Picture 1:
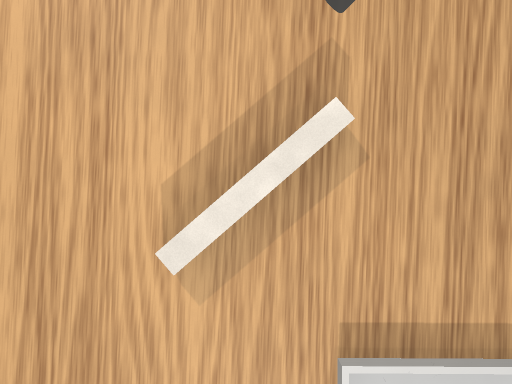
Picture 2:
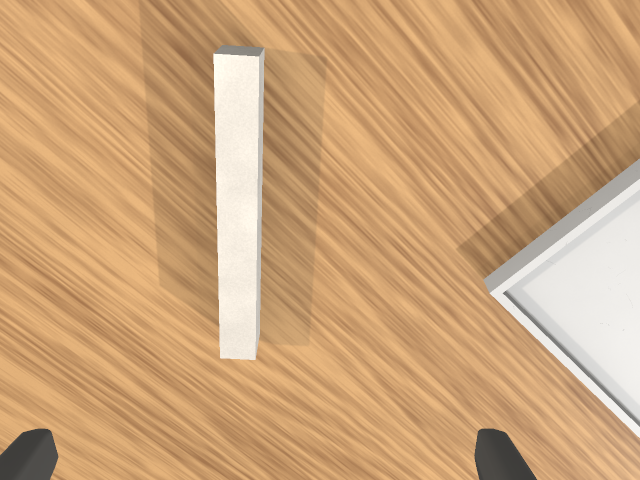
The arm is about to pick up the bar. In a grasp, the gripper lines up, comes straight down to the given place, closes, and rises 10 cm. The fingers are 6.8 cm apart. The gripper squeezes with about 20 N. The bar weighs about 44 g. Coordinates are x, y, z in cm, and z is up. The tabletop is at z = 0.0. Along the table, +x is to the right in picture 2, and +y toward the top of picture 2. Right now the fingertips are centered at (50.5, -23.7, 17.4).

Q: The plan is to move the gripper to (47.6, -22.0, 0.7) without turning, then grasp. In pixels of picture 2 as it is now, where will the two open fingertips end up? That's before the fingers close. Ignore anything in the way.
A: (145, 98) and (314, 97)

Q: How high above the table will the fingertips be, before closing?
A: 0.7 cm

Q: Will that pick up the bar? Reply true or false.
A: true

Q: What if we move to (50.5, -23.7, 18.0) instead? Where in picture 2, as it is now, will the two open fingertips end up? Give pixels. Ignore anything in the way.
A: (41, 474) and (483, 474)

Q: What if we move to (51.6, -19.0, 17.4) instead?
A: (74, 171) and (614, 168)

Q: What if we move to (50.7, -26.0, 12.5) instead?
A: (161, 365) and (429, 365)
